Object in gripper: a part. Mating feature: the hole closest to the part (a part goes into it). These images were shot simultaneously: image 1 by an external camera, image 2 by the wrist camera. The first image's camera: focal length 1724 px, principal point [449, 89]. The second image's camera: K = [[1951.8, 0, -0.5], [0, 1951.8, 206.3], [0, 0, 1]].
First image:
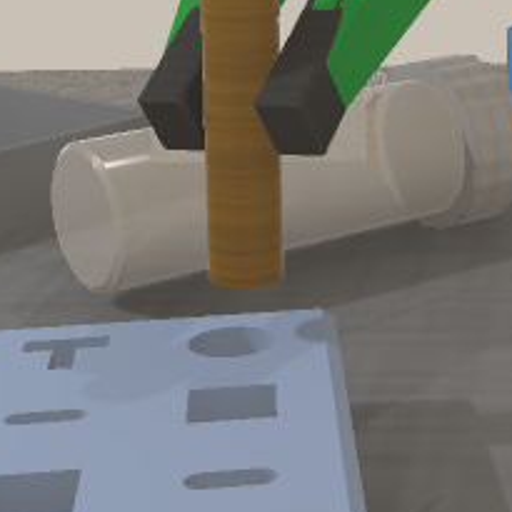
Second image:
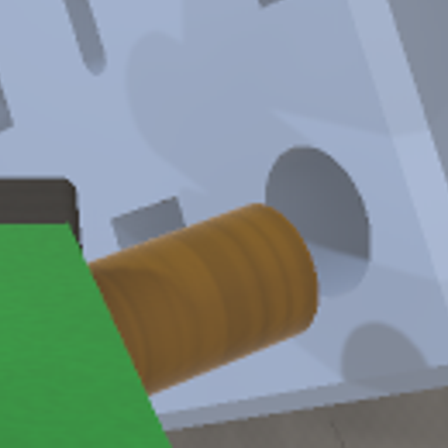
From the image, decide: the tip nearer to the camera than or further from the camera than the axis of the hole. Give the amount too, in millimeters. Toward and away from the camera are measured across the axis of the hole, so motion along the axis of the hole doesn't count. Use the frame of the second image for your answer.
3.5 mm nearer

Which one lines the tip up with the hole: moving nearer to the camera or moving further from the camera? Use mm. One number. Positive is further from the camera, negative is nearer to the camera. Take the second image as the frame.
3.5

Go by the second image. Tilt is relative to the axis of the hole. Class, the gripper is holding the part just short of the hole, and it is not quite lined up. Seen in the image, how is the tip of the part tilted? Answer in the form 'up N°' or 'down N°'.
up 2.0°

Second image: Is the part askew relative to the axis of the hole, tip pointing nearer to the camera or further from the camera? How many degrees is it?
0.6° nearer

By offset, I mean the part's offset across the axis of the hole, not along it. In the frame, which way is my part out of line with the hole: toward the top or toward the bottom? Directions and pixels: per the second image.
bottom

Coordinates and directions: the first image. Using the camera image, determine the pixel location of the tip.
[245, 275]

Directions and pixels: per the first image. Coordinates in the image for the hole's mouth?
[232, 341]

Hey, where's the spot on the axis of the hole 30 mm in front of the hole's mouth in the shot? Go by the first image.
[220, 134]

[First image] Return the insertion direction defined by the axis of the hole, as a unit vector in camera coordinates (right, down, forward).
[0.03, 0.98, 0.20]

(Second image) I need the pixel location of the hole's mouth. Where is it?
[316, 222]

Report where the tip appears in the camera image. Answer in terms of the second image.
[271, 270]

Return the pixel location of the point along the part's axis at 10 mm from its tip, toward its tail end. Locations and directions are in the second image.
[168, 310]

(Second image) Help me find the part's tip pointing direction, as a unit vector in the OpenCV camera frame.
[0.83, -0.28, 0.49]

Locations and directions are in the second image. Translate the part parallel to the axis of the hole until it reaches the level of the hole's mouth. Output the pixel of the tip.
[352, 242]

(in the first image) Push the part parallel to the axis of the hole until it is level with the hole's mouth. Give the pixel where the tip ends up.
[249, 331]
